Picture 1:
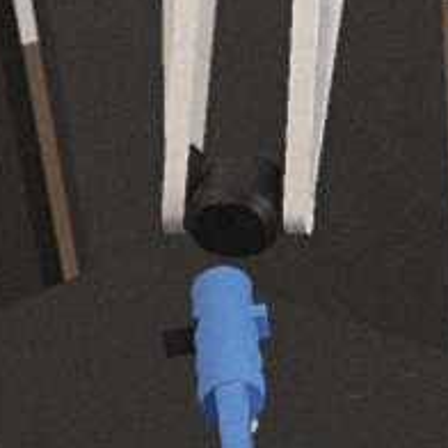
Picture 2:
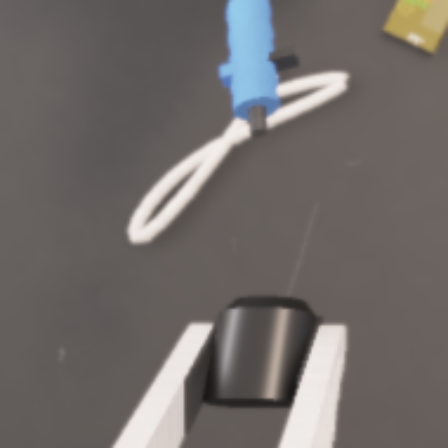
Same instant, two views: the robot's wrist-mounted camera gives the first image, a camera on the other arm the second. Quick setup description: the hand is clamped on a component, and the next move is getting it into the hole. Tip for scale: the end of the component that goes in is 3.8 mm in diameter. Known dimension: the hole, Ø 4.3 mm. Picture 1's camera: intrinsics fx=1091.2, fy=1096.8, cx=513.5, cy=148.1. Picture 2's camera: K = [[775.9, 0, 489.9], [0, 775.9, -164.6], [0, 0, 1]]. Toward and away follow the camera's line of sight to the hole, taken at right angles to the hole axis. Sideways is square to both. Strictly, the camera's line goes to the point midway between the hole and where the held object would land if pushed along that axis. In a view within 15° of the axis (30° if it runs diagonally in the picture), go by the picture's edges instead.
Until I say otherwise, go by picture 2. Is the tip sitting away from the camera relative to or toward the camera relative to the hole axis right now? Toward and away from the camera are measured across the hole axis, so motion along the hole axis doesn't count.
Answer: Toward
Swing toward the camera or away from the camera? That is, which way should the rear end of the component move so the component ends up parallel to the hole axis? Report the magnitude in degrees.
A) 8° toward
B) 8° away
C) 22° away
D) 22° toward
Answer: A
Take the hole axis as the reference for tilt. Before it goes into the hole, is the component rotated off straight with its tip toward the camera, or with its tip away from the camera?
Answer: It's rotated with its tip toward the camera.
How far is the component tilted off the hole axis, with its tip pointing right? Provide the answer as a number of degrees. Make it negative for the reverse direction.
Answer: 15
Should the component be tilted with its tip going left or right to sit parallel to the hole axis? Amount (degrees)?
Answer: 15° left
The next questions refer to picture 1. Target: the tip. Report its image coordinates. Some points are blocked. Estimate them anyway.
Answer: (220, 271)
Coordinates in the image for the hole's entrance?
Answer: (223, 218)
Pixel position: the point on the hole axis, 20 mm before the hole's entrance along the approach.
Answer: (198, 275)
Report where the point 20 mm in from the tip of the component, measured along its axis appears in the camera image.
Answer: (227, 347)
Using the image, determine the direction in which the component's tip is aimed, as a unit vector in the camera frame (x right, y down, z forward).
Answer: [-0.28, -0.50, 0.82]
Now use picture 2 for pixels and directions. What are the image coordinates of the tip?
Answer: (258, 133)
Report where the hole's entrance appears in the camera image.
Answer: (273, 300)
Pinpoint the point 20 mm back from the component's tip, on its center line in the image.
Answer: (252, 51)
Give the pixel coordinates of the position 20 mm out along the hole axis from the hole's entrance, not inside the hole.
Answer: (291, 191)
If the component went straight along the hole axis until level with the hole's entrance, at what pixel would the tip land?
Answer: (227, 291)
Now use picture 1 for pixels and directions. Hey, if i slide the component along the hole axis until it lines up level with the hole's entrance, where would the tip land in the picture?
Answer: (255, 187)
